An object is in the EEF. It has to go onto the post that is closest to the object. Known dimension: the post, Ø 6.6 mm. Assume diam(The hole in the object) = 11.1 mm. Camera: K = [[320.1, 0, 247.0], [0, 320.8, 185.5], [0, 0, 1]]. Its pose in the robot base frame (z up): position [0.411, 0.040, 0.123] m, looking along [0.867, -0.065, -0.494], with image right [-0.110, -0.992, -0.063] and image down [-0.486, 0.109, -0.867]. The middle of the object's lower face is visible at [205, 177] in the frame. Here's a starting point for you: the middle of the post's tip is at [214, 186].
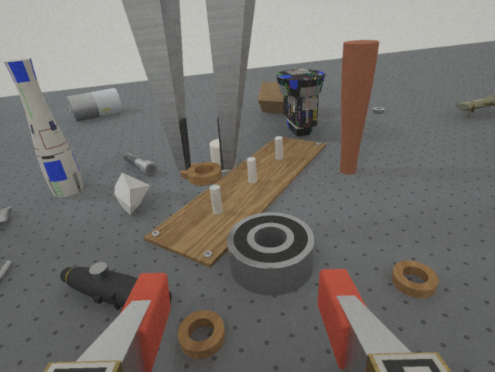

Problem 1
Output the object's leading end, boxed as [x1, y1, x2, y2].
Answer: [188, 169, 222, 186]

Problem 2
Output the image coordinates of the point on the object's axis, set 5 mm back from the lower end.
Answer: [204, 169]

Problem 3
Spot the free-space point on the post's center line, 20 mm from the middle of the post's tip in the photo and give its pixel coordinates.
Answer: [210, 158]

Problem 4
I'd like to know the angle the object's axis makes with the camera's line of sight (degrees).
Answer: 62

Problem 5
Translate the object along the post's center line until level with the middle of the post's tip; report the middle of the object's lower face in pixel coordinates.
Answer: [208, 199]

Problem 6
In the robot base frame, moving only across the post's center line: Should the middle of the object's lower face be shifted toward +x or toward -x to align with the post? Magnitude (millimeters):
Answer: 15 mm +x

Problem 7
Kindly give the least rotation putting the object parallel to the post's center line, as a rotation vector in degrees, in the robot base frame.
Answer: [0, 0, 0]

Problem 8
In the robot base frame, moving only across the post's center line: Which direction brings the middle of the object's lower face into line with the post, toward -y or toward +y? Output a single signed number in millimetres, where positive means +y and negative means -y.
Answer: -4

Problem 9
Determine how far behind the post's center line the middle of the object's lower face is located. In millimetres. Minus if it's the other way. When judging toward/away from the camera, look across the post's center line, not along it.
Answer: -14

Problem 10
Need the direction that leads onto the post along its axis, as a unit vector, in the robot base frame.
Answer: [0.00, 0.00, -1.00]
